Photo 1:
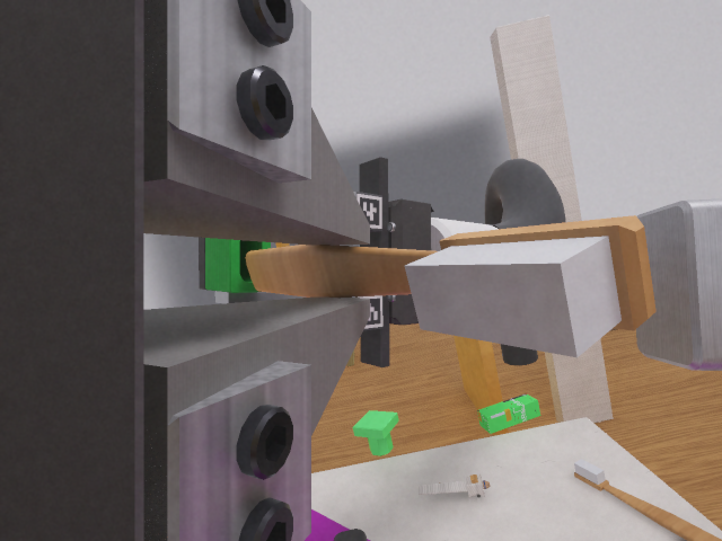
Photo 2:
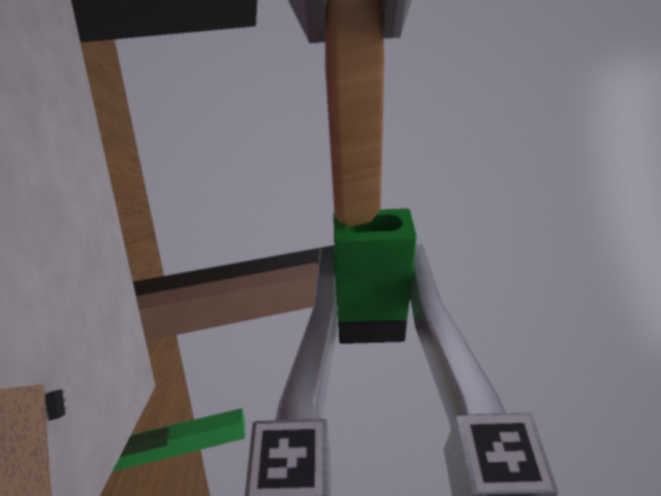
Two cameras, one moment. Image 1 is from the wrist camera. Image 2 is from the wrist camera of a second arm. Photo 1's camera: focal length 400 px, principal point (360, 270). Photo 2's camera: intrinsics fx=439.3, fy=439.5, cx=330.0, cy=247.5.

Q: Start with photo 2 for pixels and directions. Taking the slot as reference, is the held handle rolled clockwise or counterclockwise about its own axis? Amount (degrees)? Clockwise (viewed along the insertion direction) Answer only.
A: counterclockwise, 18 degrees
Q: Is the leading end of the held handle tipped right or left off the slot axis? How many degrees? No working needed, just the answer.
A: right, 1 degree
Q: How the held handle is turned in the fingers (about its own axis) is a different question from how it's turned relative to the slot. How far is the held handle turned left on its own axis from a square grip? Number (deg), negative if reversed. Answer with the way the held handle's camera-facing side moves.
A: -18
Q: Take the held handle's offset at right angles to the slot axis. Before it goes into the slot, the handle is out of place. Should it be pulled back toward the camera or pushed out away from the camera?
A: Pushed out
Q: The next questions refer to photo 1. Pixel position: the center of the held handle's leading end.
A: (253, 271)
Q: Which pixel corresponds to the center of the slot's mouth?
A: (251, 258)
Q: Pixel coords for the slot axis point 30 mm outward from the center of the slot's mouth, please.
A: (285, 253)
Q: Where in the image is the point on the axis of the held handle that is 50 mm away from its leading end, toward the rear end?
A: (321, 271)
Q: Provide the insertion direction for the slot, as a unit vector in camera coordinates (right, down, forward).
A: [-0.55, 0.01, 0.83]
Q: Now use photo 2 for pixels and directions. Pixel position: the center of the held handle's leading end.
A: (358, 221)
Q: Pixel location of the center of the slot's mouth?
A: (373, 223)
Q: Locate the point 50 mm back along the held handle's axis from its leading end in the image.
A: (354, 41)
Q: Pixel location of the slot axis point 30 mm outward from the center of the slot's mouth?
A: (376, 128)
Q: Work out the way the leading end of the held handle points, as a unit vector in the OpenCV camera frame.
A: [0.06, 0.75, 0.65]
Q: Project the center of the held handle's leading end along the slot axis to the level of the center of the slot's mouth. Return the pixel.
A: (358, 224)
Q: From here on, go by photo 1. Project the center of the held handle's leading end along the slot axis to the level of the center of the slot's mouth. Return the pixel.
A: (252, 271)
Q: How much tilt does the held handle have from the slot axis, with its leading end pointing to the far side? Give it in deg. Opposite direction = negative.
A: 0
